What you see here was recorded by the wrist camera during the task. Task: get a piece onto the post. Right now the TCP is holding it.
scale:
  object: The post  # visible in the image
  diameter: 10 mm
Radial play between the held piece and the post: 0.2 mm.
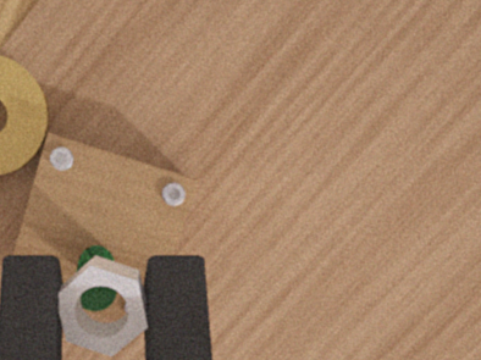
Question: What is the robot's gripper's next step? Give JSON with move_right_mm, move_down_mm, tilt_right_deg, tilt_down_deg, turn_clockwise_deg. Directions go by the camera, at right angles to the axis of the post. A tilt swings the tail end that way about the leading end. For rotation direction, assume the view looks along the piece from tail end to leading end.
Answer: {"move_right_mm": -2.2, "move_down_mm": -0.1, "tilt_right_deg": 6, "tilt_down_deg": -4, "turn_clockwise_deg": 0}
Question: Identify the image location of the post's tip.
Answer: x=95, y=290
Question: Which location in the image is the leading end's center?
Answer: x=105, y=298
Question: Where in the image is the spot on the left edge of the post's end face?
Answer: x=73, y=290
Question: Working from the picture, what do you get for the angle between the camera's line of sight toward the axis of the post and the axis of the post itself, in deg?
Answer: 12 degrees
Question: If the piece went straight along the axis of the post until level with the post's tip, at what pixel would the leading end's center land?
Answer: x=105, y=290
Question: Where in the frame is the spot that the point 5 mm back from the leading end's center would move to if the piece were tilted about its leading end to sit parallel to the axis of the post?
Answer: x=105, y=304
